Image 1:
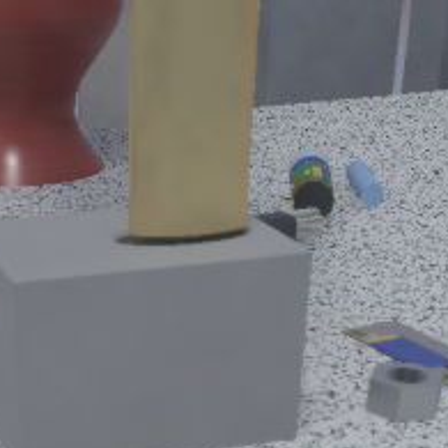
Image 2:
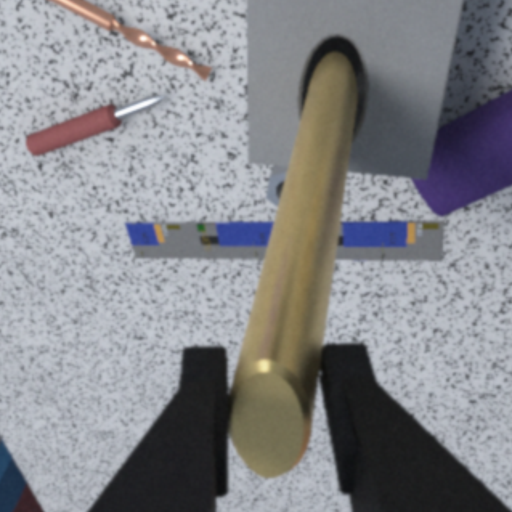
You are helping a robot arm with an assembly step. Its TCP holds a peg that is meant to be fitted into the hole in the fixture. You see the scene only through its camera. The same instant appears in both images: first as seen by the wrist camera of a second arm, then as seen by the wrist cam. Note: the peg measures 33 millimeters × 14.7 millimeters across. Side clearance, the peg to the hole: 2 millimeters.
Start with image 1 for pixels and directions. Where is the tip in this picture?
(187, 232)
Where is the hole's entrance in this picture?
(182, 233)
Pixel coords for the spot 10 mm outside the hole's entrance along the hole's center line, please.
(183, 194)
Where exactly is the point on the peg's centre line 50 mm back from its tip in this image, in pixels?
(194, 24)
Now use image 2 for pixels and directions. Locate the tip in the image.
(331, 104)
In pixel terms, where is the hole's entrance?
(332, 98)
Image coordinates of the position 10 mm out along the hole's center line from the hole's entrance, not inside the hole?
(329, 114)
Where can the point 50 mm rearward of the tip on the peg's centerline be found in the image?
(313, 198)
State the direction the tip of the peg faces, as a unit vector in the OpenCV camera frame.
[0.21, -0.66, 0.72]
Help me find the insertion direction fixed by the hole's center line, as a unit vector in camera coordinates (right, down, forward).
[0.21, -0.66, 0.72]
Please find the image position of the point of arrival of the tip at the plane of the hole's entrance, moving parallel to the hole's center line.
(331, 103)
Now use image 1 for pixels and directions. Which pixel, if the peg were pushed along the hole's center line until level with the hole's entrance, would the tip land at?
(187, 233)
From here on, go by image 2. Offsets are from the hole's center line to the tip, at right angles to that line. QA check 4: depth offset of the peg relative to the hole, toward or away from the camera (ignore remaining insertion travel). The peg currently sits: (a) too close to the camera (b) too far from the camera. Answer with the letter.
b
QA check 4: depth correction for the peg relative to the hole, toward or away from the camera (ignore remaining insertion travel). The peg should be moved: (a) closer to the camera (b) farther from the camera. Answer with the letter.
a
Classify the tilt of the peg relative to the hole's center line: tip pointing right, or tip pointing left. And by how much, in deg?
0°
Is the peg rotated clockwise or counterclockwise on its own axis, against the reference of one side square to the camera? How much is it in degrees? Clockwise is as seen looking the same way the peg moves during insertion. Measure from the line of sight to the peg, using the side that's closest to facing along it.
counterclockwise, 6°
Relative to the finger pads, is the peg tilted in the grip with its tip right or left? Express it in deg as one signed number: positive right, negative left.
12
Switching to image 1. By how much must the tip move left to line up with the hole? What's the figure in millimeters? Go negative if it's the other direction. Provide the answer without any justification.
1.5
